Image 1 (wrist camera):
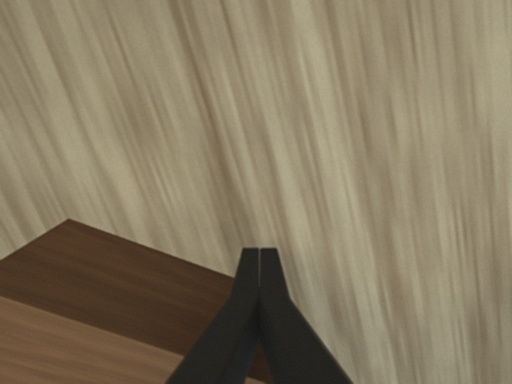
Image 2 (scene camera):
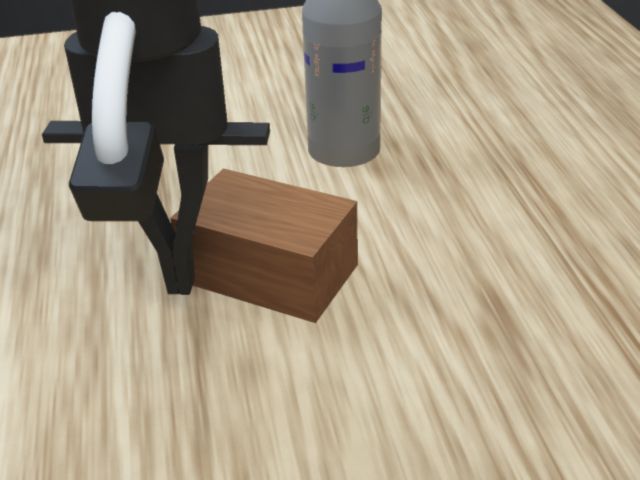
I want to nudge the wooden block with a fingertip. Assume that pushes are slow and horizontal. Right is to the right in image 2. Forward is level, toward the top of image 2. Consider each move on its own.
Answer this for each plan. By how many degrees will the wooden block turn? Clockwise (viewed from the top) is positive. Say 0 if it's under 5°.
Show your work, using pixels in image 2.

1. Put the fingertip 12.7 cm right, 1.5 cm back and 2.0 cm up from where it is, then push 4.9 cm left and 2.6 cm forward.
Center of mass: (267, 242)
Path: (406, 269) to (316, 243)
The line of the push goes through the center of mass.
That leaves almost no lever to turn it.
Answer: 0

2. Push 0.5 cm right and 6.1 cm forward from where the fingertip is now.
Center of mass: (267, 242)
Path: (181, 285) to (200, 223)
Looking along the push, its line passes 4.7 cm left of the center of mass.
Pushing on the left turns it clockwise.
Answer: 40
